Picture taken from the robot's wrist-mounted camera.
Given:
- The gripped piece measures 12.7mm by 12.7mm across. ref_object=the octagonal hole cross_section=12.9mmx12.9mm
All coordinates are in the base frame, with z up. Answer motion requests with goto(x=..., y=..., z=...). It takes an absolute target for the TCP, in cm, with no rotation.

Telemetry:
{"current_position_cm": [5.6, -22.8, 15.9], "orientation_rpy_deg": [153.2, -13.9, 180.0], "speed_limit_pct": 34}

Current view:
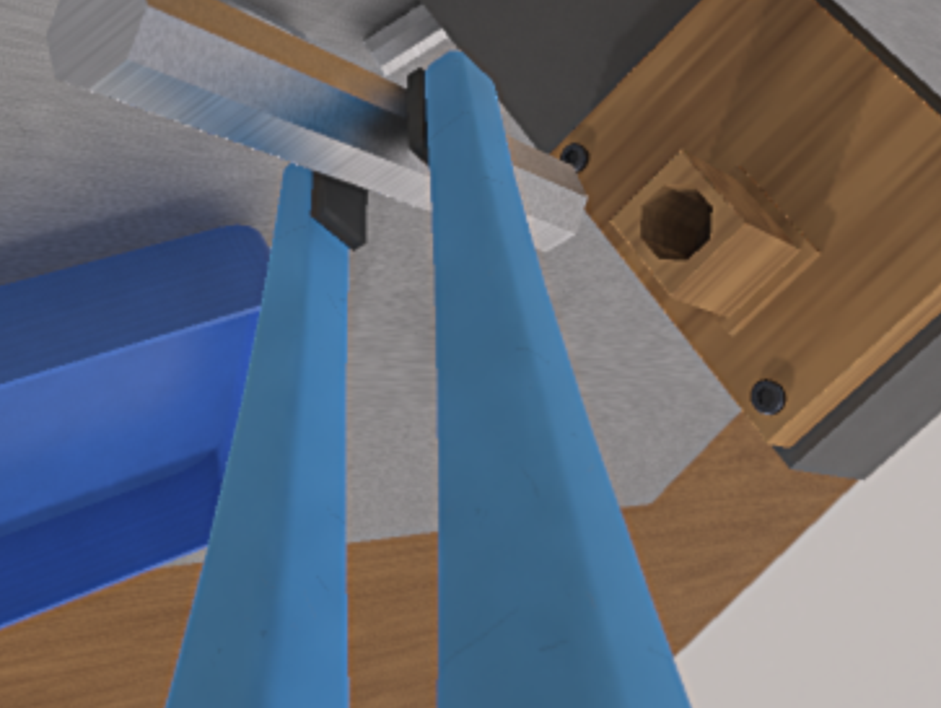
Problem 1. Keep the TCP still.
goto(x=5.6, y=-22.8, z=15.9)
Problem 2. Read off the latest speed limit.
34%
